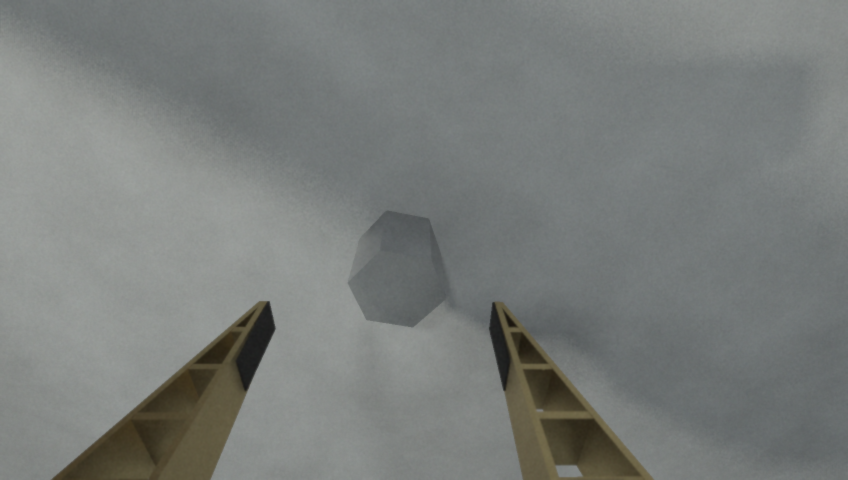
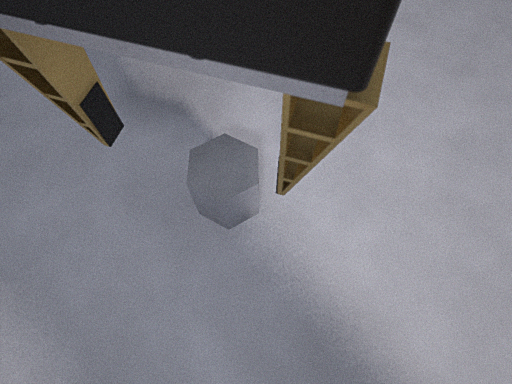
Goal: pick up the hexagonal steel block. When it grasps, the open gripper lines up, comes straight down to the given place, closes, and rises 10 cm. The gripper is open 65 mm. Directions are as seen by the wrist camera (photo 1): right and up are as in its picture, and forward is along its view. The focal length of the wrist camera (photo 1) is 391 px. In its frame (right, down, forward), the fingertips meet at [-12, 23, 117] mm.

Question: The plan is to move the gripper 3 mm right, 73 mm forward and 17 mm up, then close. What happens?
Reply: It's held firmly, and lifts cleanly.

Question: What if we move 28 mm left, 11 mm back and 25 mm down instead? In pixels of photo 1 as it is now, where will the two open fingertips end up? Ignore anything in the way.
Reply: [154, 415] and [395, 414]

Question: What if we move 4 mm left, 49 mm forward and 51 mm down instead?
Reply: [309, 414] and [462, 414]
